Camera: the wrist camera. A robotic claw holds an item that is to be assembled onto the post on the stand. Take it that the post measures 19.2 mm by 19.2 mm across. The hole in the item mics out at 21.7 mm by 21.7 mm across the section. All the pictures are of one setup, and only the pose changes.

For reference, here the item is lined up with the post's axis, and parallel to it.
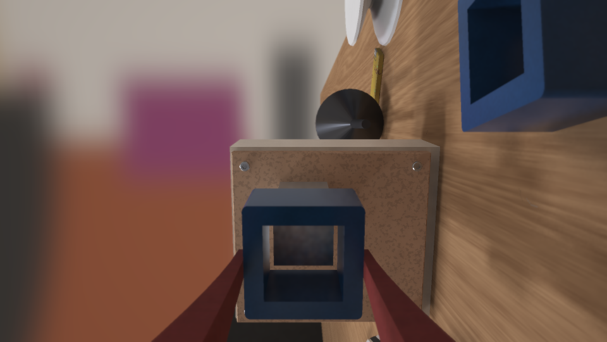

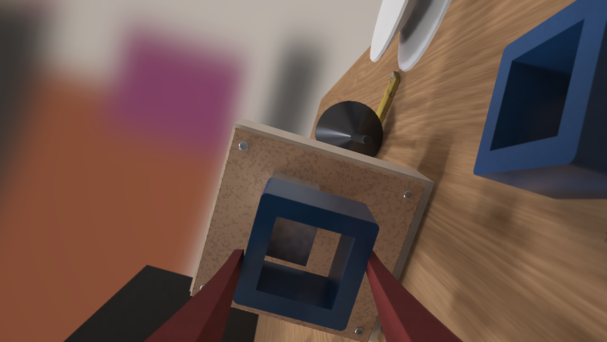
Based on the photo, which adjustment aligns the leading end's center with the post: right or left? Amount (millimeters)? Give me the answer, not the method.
6.2 mm left
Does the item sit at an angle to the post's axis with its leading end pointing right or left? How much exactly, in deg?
0 deg
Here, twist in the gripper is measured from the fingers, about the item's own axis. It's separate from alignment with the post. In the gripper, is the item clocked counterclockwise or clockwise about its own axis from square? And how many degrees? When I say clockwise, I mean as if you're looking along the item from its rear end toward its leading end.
16 deg clockwise
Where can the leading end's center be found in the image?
[304, 237]
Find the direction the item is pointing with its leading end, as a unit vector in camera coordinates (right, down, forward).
[0.00, -0.19, 0.98]

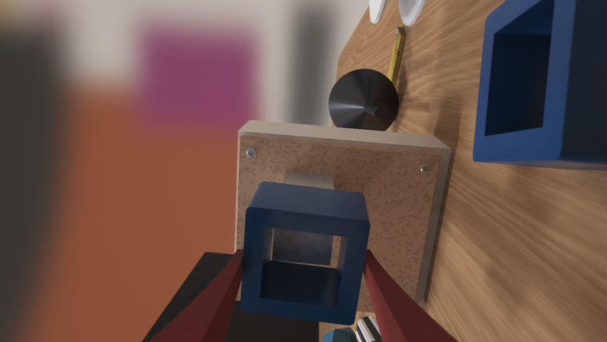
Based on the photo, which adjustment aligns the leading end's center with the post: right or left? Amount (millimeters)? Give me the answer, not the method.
1.1 mm left
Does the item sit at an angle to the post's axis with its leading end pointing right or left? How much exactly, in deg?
1 deg right
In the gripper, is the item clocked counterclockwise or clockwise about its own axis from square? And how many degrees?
6 deg clockwise
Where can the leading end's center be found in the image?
[306, 234]
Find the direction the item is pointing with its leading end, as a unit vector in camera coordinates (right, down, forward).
[0.07, -0.30, 0.95]

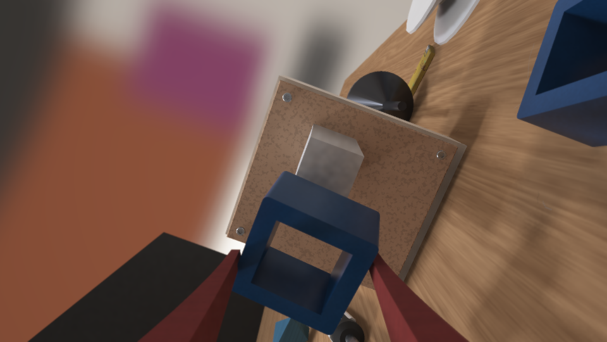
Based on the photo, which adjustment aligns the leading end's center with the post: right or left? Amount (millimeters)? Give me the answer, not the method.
4.1 mm right
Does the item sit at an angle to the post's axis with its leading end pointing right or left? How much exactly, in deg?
8 deg right
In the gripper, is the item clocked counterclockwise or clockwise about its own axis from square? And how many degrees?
22 deg clockwise
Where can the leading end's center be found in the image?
[312, 233]
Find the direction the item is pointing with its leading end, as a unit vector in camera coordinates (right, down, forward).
[0.19, -0.33, 0.92]

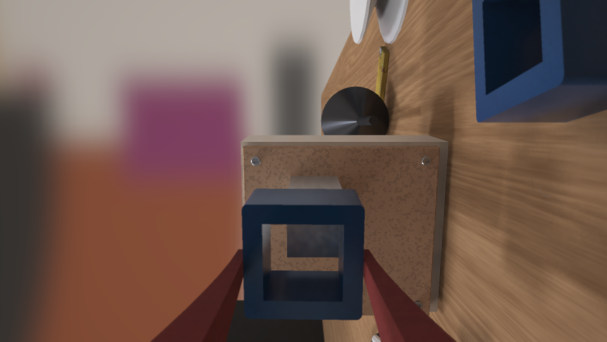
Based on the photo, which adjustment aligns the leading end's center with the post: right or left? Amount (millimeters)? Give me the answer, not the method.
4.0 mm right
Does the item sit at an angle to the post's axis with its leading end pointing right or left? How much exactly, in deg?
1 deg right
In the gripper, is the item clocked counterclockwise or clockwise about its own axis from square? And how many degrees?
0 deg
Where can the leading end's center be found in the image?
[304, 238]
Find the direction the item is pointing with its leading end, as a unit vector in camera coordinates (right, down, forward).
[0.02, -0.17, 0.99]
